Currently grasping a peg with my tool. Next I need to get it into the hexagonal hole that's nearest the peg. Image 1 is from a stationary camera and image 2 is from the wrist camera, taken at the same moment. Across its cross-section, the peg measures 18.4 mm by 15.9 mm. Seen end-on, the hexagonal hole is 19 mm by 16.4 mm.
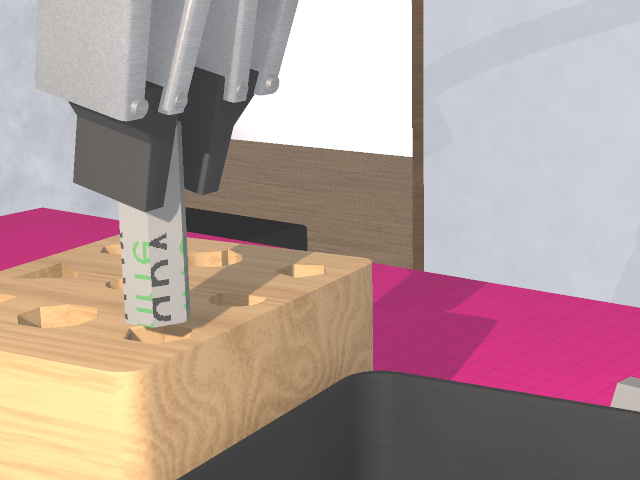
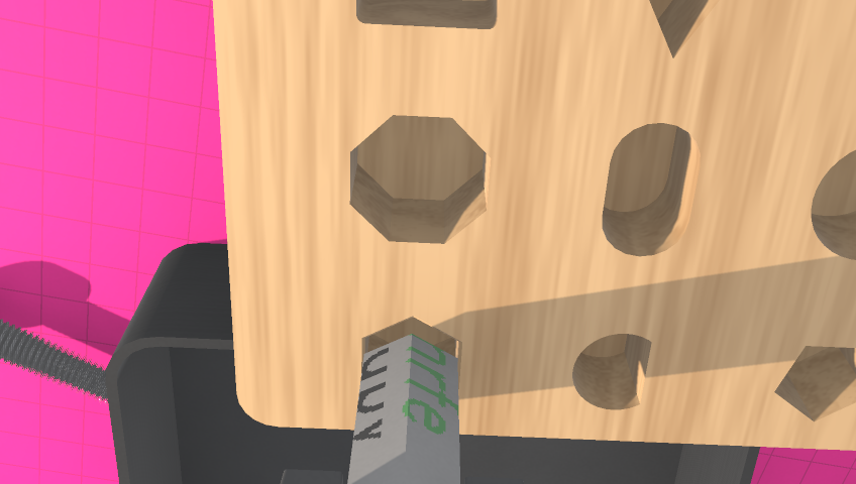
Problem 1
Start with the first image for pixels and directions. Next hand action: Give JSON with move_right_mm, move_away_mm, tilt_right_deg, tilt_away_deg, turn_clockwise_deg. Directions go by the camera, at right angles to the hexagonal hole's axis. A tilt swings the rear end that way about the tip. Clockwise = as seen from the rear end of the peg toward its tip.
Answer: {"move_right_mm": 0.1, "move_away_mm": 0.1, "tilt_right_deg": 0, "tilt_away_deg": 0, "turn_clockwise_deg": 0}
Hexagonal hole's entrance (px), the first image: (159, 332)
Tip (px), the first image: (158, 317)
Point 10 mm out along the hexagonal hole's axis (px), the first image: (157, 295)
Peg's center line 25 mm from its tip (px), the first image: (153, 224)
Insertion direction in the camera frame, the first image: [0.02, 0.97, 0.22]
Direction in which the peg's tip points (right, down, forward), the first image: [0.02, 0.97, 0.23]
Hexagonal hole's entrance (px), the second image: (411, 363)
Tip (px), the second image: (409, 378)
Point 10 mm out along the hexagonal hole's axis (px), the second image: (409, 398)
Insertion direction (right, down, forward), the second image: [0.01, -0.47, 0.88]
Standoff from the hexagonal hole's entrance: 4 mm
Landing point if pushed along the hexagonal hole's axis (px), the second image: (410, 363)
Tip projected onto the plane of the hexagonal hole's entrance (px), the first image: (159, 332)
